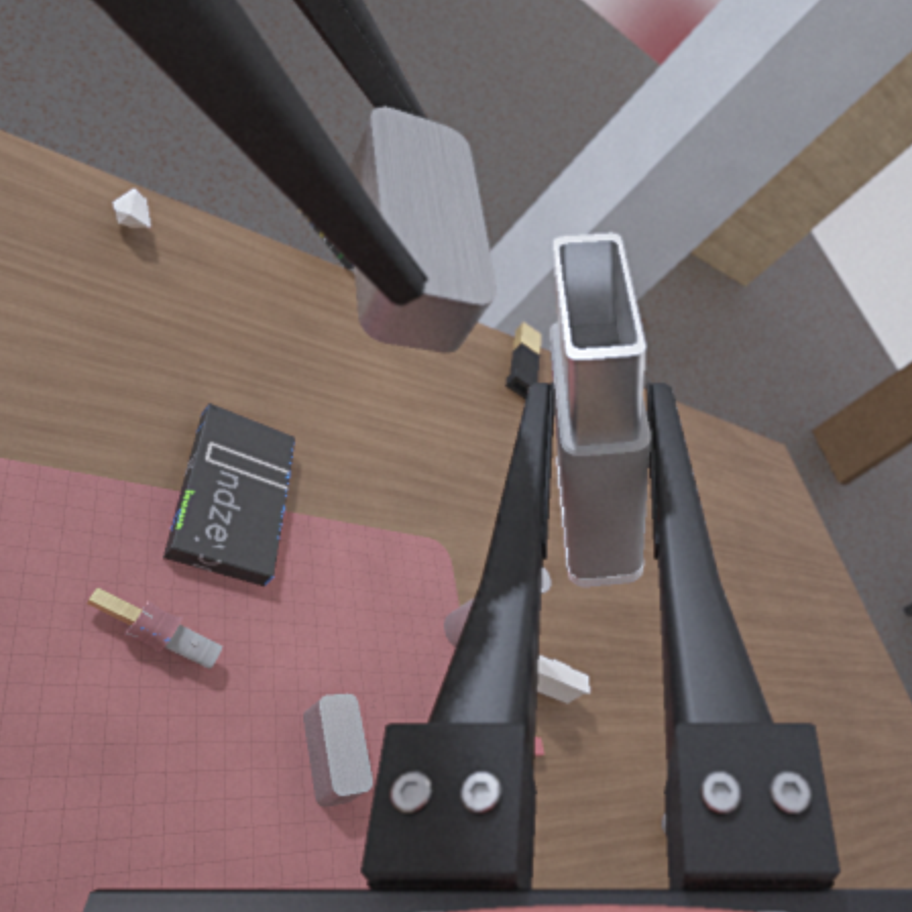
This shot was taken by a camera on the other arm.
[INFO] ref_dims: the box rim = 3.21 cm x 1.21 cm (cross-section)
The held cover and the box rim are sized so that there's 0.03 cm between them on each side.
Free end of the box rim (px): [596, 290]
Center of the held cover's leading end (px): [402, 255]
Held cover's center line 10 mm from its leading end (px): [426, 211]
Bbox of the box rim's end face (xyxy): [552, 232, 646, 359]
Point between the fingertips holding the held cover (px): [426, 222]
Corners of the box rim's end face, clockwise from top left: [552, 237], [619, 232], [646, 353], [567, 359]
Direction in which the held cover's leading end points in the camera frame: [-0.52, 0.51, 0.69]
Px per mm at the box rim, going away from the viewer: 3.8
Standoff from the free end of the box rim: 8.4 mm
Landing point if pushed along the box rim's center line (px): [412, 298]
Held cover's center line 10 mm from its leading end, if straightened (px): [390, 199]

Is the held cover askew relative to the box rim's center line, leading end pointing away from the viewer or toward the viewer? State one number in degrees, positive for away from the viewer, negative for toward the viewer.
11

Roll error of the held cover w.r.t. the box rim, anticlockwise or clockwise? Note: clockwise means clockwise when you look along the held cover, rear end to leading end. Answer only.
Anticlockwise

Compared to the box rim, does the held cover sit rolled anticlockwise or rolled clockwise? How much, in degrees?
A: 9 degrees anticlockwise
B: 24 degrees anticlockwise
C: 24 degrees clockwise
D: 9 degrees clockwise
A

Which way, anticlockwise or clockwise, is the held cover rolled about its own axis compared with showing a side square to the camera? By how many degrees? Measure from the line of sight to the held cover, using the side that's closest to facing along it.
Anticlockwise, 25 degrees

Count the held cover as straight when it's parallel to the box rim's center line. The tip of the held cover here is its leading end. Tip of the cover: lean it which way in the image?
Right

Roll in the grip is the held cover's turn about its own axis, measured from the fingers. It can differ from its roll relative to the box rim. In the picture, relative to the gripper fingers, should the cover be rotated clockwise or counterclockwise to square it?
It should be rotated clockwise.

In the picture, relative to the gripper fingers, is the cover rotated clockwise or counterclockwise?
It's rotated counterclockwise.
